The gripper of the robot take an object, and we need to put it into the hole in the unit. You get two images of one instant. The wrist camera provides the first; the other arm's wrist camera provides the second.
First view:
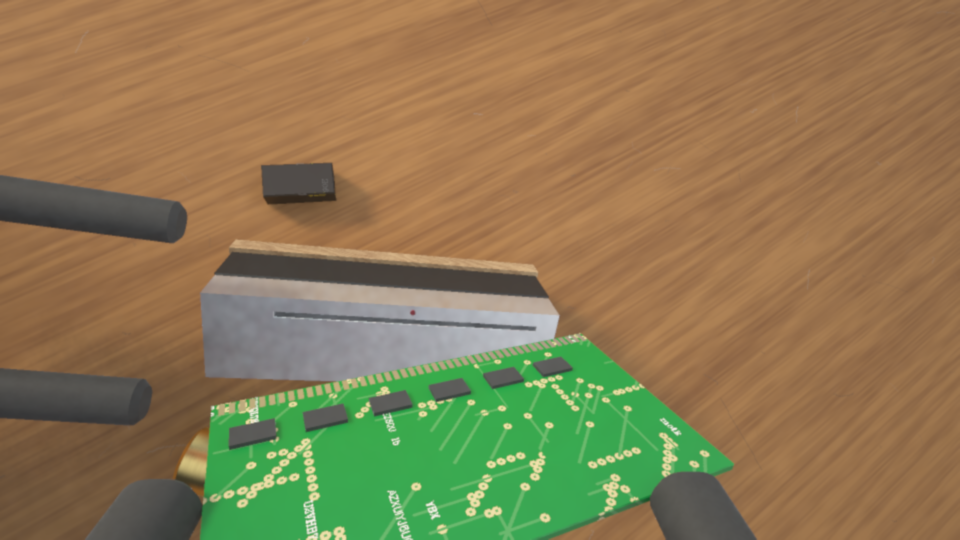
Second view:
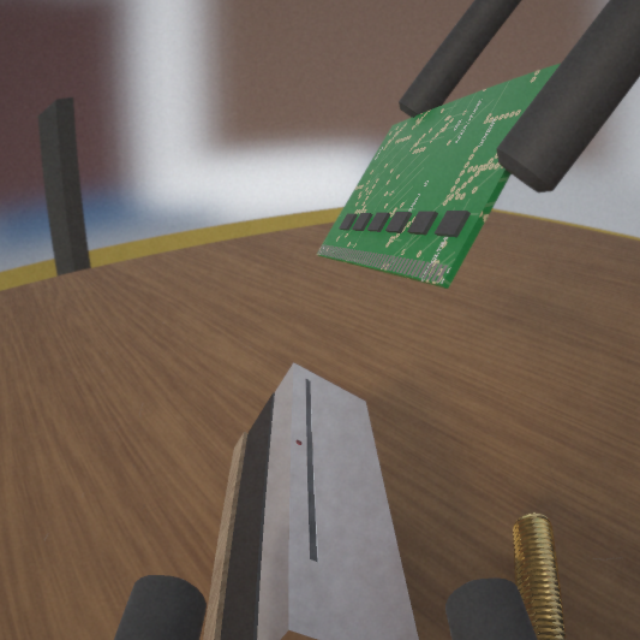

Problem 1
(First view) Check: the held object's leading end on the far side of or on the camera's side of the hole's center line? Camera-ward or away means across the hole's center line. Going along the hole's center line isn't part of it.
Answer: Camera's side
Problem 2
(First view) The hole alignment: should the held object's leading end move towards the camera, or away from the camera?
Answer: Away
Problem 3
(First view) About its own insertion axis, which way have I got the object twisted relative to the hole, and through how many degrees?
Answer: Counterclockwise, through 6 degrees.
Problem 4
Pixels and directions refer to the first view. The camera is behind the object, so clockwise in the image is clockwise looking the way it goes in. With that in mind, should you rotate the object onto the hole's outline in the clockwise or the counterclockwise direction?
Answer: Rotate it in the clockwise direction.
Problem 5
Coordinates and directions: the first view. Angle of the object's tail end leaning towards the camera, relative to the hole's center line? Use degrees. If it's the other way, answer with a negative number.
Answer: -2
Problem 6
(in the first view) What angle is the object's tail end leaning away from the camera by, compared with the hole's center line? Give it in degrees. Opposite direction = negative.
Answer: +2
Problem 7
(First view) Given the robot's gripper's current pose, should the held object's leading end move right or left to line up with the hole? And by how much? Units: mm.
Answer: Left, 2 mm
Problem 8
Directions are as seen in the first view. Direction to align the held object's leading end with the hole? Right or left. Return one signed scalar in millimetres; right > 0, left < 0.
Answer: -2
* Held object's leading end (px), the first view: [423, 366]
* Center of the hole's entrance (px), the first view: [411, 322]
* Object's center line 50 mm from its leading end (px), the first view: [513, 526]
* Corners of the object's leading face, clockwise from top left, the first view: [224, 403], [573, 334], [572, 339], [225, 409]
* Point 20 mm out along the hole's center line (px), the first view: [413, 351]
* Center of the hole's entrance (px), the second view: [310, 448]
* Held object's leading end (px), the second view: [361, 266]
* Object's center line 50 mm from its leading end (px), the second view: [451, 112]
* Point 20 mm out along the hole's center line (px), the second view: [345, 397]
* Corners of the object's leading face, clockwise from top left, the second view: [317, 255], [435, 283], [441, 287], [321, 257]
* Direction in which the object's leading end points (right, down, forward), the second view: [-0.49, 0.87, 0.05]
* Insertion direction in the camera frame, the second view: [-0.55, 0.79, 0.28]
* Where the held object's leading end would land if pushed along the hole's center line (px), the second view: [259, 424]
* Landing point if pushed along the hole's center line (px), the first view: [414, 279]
